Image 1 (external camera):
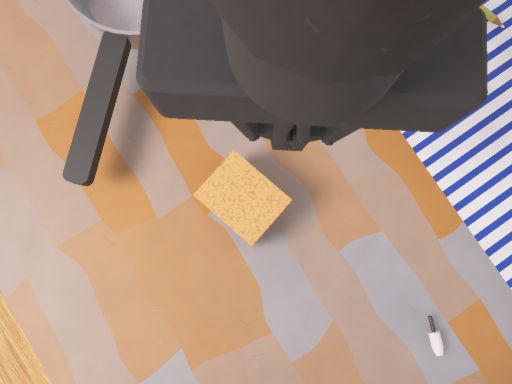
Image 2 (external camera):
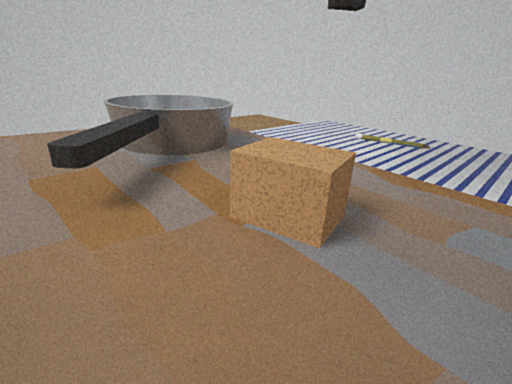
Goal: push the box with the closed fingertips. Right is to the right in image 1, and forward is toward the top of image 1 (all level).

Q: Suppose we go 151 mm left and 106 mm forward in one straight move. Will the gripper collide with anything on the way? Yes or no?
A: No
